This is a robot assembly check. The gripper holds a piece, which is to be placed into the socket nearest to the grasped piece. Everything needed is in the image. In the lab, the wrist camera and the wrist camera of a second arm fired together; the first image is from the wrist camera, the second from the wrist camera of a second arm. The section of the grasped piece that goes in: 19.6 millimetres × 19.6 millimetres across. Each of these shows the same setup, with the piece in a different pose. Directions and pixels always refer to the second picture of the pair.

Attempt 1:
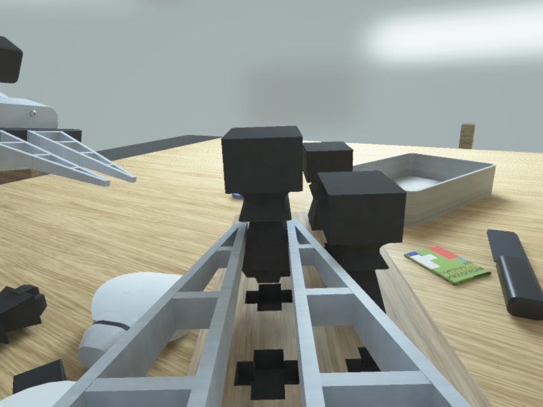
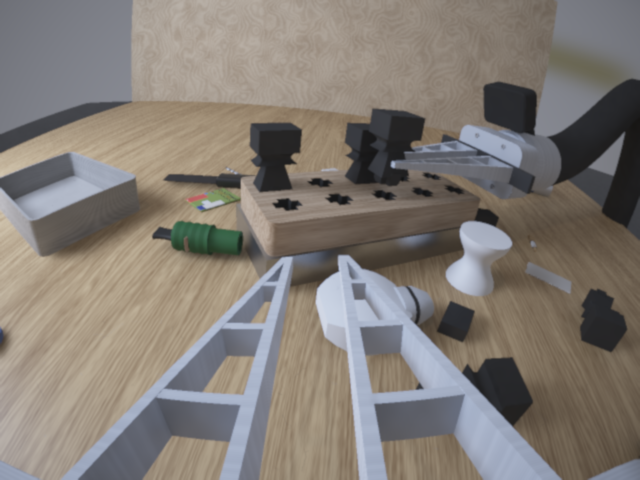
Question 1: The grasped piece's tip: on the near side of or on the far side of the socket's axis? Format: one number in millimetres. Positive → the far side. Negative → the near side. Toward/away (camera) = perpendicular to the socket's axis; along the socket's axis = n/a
0.0

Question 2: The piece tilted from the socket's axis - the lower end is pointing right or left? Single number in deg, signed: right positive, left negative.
0

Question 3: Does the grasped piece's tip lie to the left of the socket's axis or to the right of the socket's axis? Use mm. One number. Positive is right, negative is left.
0.0

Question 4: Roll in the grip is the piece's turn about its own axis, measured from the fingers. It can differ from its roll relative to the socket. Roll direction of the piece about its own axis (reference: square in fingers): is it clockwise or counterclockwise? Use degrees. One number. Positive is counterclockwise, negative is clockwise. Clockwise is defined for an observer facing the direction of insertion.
0
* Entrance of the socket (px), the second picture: [384, 195]

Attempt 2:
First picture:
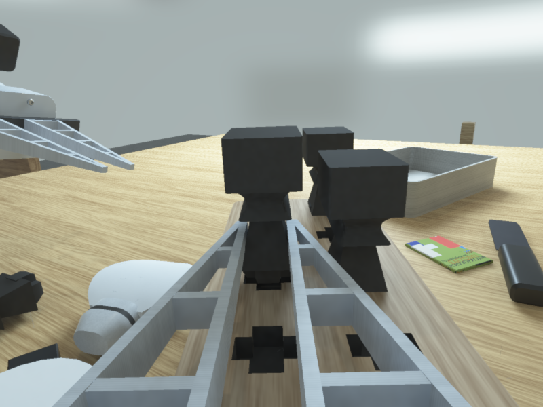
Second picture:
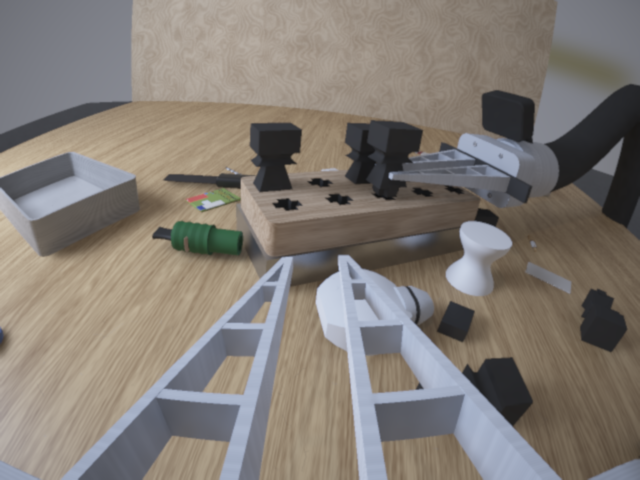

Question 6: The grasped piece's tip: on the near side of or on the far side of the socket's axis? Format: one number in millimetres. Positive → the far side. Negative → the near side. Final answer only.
0.0

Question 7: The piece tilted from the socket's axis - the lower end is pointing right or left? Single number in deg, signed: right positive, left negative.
0

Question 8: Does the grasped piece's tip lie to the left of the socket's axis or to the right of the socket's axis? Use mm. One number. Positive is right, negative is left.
0.0

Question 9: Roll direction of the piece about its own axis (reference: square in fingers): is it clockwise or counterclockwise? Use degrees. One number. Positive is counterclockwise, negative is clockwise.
0
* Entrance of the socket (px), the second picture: [384, 195]

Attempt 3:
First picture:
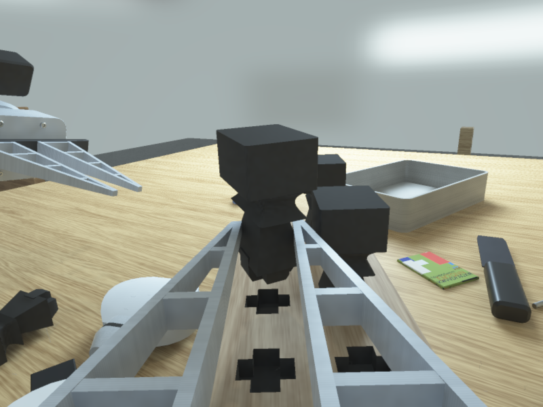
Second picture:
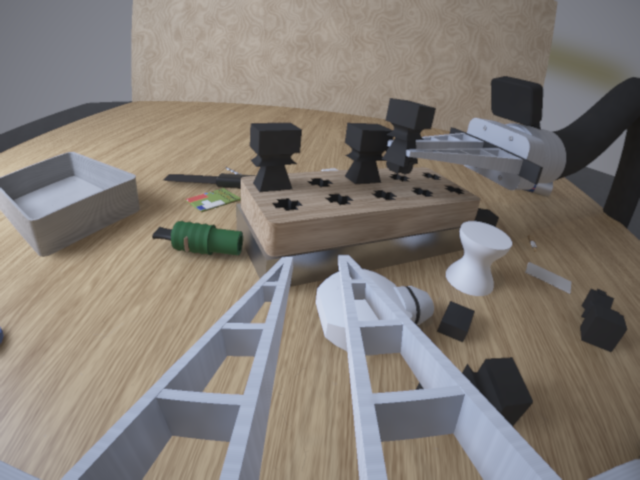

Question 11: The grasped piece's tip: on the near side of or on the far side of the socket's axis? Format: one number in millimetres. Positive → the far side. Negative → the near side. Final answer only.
7.2

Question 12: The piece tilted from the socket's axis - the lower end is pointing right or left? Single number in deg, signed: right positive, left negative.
-3

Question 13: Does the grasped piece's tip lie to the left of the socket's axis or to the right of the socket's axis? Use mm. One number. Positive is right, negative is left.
7.2

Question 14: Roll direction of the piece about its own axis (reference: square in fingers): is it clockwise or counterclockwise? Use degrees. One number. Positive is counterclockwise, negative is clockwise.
24
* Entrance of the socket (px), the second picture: [384, 195]

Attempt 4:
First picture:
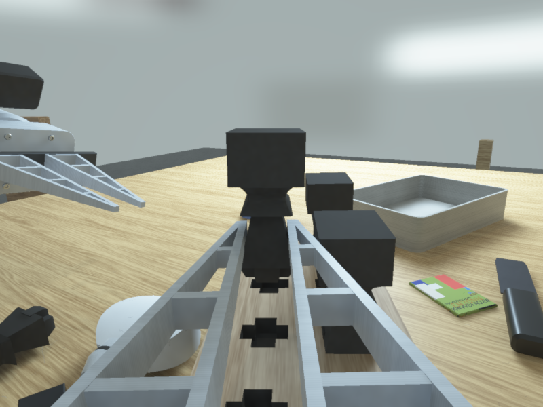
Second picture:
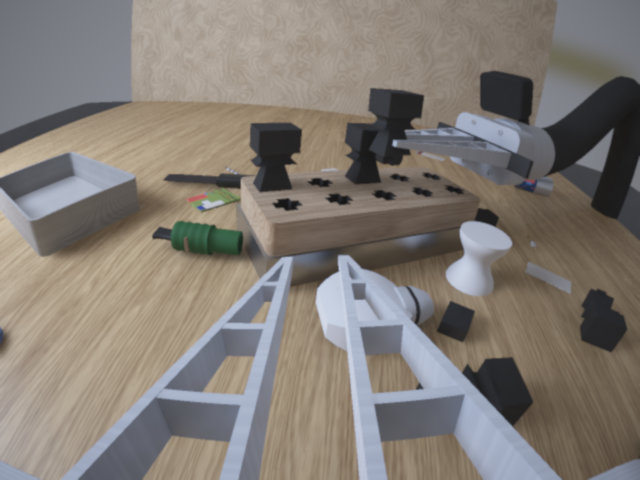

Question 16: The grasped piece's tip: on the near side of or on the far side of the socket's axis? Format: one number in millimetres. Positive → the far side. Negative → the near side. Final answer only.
1.7

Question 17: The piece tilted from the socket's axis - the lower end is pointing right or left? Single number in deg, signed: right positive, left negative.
2

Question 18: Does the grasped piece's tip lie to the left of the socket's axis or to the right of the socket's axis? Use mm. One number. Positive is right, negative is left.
-1.3

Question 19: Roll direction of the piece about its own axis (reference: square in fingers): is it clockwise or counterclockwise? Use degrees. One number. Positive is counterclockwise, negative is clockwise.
0
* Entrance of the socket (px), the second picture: [384, 195]

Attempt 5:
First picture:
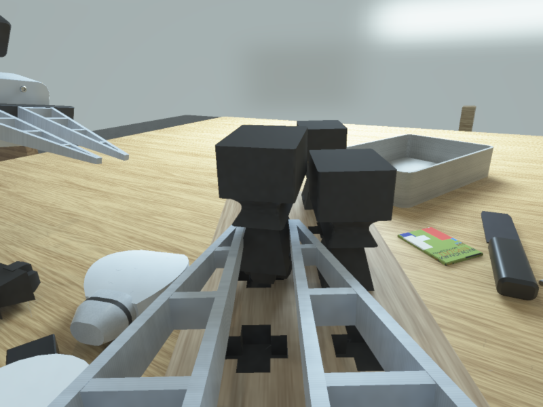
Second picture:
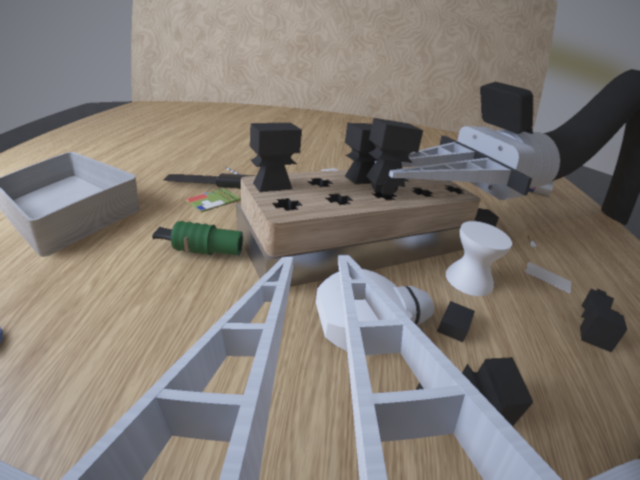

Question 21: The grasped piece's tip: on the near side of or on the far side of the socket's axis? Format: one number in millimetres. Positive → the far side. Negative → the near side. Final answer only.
3.7

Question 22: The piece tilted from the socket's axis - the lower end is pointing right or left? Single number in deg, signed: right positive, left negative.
-2

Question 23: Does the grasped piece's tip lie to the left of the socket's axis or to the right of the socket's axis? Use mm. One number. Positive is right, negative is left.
-1.2

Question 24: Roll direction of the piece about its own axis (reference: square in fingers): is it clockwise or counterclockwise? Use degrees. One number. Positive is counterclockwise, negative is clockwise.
-12
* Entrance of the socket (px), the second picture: [384, 195]
